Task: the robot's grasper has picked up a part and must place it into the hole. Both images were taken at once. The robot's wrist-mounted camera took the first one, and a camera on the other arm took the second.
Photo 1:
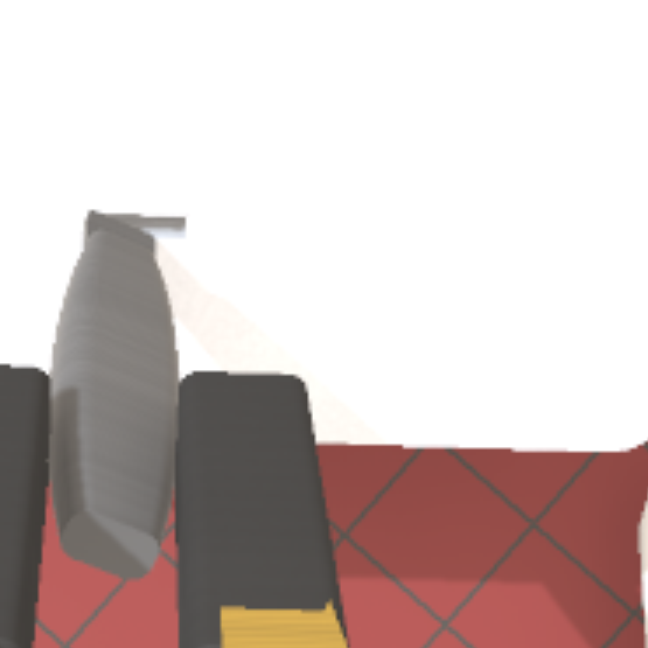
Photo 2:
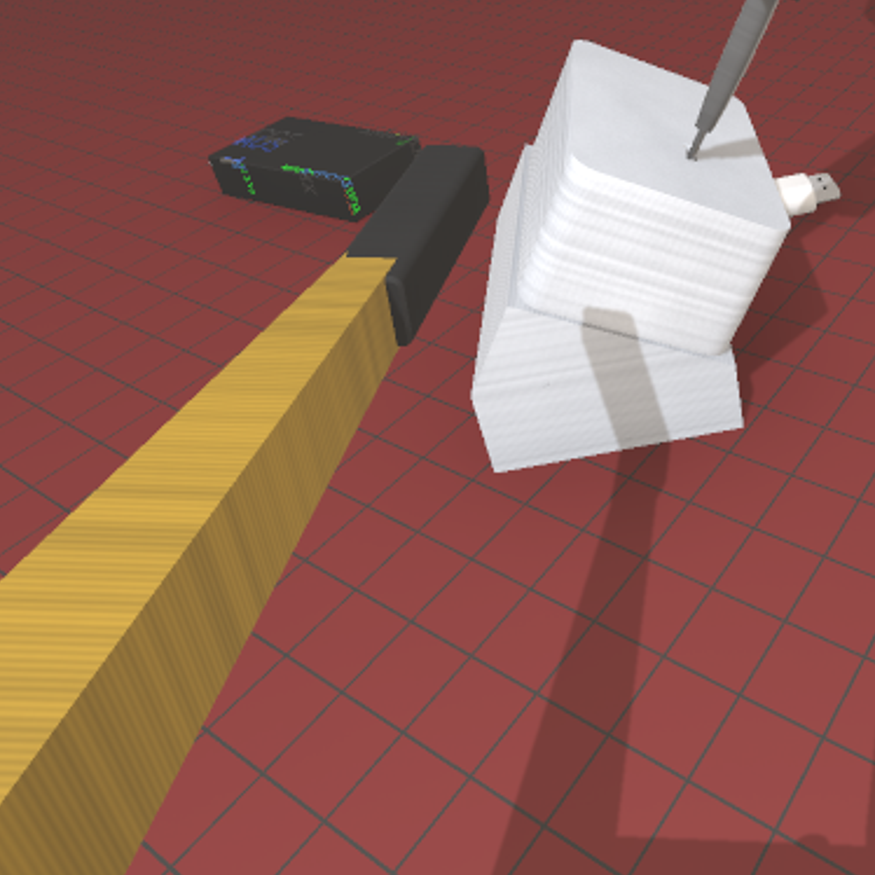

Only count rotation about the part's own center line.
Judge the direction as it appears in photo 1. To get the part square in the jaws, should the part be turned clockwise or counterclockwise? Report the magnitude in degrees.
counterclockwise, 22°
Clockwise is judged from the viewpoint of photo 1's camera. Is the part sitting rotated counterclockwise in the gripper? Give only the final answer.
no
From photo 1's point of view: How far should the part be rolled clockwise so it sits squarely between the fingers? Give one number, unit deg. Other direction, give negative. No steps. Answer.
-22
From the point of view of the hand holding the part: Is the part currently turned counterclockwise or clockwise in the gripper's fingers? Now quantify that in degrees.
clockwise, 22°
